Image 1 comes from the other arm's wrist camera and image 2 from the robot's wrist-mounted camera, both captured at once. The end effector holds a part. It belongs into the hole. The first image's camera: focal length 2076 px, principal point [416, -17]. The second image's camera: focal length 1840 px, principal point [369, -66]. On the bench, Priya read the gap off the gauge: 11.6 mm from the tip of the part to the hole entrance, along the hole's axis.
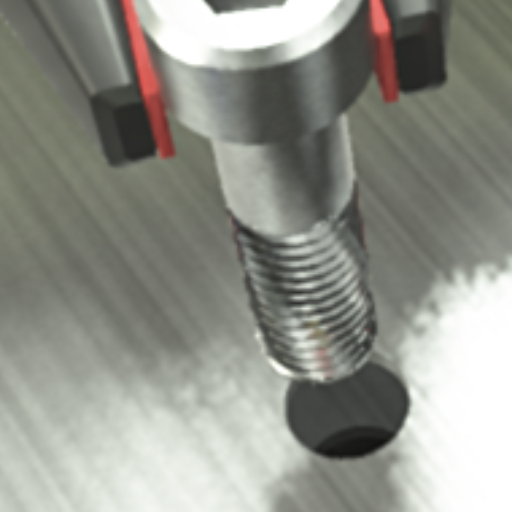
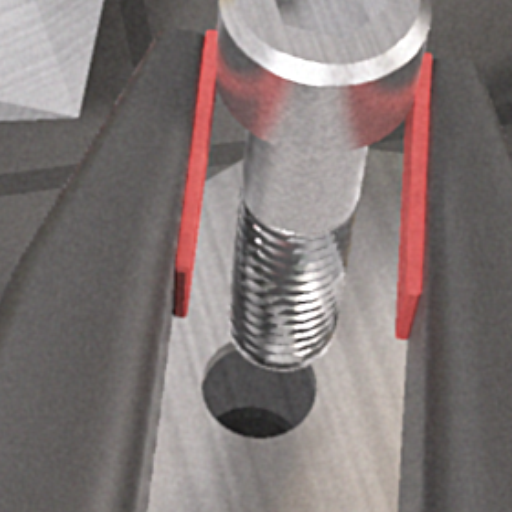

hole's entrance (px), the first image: [347, 402]
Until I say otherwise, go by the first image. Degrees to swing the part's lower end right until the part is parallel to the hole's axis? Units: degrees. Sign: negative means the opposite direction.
0
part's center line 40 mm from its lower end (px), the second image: [320, 41]
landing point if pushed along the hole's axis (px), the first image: [332, 403]
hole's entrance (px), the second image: [259, 385]
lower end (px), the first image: [318, 333]
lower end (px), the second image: [281, 324]
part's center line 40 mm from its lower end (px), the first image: [258, 20]
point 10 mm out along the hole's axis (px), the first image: [336, 341]
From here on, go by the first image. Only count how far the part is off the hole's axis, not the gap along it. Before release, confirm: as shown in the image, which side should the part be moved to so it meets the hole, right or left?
Right
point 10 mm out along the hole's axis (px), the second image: [266, 330]
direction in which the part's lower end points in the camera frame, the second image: [-0.11, 0.68, 0.72]
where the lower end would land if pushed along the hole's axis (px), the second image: [272, 389]
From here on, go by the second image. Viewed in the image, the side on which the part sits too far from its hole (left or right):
Right
